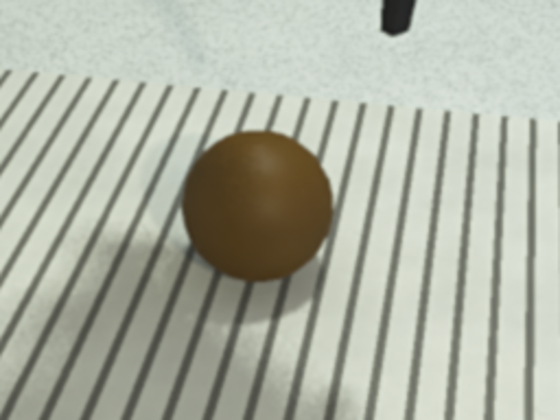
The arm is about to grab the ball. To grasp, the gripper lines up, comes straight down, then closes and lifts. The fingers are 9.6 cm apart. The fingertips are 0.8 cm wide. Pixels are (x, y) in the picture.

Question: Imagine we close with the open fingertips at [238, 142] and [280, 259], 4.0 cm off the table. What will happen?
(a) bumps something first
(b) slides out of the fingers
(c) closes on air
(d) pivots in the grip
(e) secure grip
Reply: e
